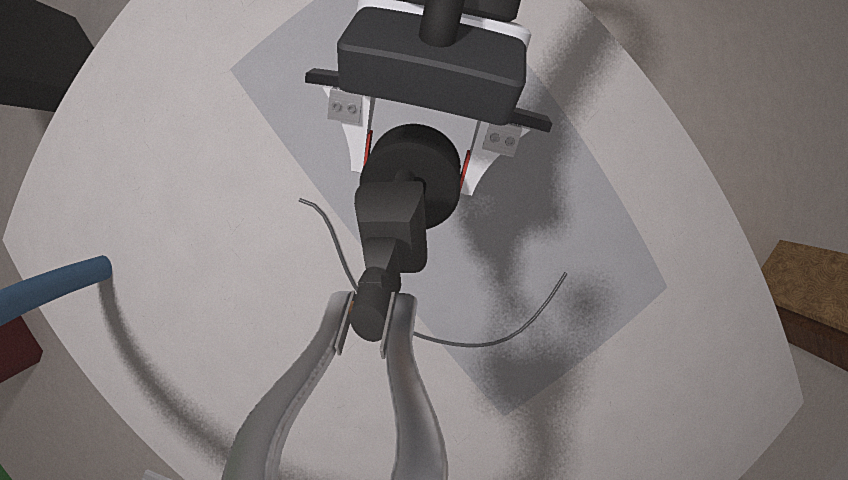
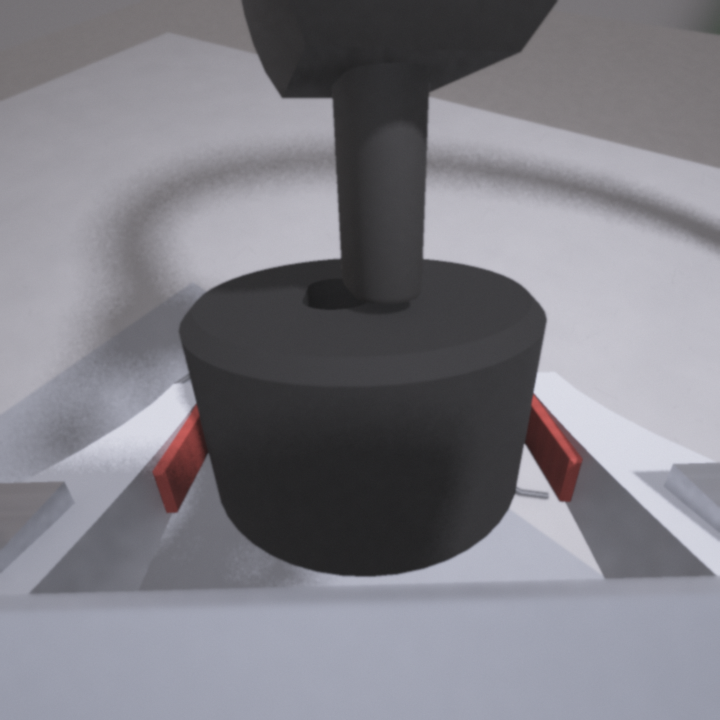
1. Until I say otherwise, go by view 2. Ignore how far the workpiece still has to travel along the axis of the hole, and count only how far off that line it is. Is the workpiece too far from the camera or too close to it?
Too close to the camera, by 4.8 mm.

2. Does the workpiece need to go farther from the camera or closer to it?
Farther from the camera, by 4.8 mm.

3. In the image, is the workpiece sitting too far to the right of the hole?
Yes

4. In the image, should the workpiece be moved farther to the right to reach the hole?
No
